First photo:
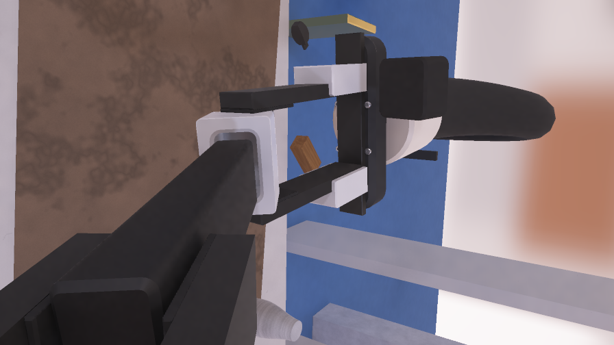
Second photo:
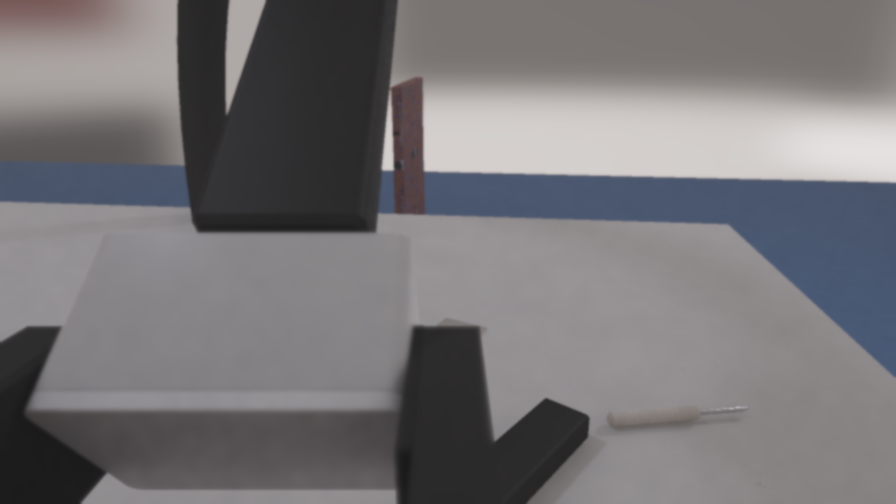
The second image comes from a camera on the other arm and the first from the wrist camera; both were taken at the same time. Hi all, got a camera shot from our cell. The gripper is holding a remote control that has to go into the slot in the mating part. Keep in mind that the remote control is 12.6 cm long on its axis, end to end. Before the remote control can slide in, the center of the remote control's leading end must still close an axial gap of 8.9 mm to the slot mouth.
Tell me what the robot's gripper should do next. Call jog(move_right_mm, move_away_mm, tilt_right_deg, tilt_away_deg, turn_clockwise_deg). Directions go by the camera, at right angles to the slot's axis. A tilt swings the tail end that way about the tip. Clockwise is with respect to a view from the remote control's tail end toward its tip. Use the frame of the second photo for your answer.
jog(0.5, 0.9, 0, 0, 0)

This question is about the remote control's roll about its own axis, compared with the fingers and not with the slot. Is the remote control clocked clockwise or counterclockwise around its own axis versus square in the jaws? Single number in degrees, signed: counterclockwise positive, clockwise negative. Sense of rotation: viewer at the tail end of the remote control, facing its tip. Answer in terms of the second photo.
3.2

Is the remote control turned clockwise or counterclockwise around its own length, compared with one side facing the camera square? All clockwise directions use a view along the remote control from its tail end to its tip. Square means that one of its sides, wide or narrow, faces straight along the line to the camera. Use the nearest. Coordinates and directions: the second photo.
Clockwise
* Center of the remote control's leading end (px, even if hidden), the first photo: (236, 172)
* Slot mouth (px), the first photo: (237, 168)
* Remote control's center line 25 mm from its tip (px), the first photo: (226, 188)
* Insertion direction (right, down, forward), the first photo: [-0.01, -0.25, 0.97]
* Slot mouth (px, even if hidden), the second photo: (279, 293)
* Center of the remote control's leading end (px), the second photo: (285, 249)
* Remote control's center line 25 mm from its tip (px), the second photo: (305, 155)
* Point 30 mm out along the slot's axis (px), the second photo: (304, 171)
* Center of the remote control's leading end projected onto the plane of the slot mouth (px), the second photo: (277, 290)
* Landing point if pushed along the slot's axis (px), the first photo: (239, 168)
